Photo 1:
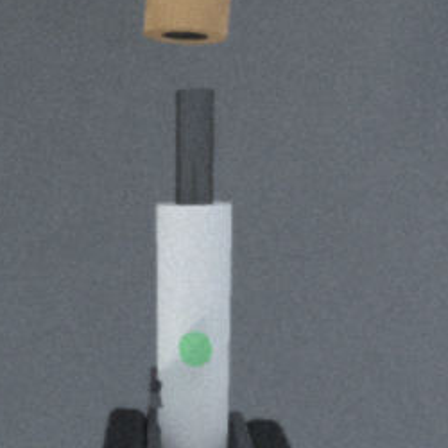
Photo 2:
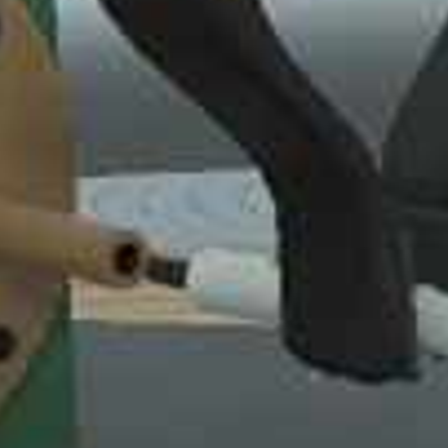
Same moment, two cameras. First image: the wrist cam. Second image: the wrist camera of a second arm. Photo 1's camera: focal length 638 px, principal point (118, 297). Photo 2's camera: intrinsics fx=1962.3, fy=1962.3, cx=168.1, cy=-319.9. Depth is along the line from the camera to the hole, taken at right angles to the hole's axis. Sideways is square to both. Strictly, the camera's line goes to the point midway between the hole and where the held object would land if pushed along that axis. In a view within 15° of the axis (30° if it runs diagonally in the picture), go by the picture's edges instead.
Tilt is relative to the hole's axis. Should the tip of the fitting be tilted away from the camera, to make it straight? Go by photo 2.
Yes

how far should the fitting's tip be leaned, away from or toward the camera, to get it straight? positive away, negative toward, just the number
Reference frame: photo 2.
+4°

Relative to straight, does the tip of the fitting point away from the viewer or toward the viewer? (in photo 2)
toward

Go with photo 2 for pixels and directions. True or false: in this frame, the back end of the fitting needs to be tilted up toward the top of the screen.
False

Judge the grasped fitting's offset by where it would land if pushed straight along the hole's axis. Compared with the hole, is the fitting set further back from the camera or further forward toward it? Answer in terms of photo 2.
Further back

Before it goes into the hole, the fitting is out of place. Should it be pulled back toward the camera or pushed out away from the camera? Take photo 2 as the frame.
Pulled back
